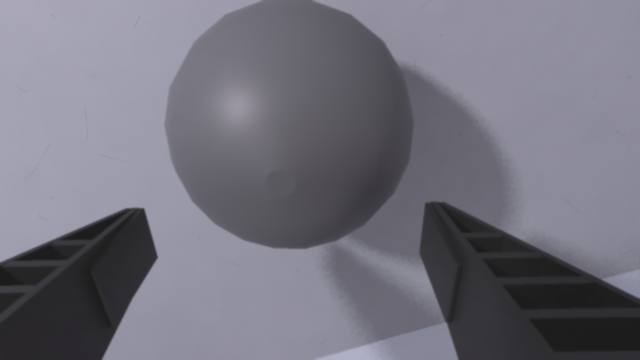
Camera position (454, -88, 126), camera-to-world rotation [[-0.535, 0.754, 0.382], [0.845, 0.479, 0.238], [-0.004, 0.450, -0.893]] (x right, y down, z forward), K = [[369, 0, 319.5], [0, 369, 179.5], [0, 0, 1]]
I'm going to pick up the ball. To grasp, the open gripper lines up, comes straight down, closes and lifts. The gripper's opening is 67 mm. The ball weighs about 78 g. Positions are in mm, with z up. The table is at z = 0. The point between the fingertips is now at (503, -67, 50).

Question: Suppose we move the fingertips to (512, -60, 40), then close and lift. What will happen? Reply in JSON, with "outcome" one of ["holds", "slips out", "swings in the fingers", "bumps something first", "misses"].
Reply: {"outcome": "slips out"}

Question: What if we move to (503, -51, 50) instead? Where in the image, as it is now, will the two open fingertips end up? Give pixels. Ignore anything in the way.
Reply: (214, 262) and (472, 257)

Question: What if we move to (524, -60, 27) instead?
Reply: (179, 248) and (381, 244)

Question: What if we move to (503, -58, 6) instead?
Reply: (227, 175) and (413, 172)

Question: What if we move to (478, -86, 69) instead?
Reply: (53, 147) and (461, 138)
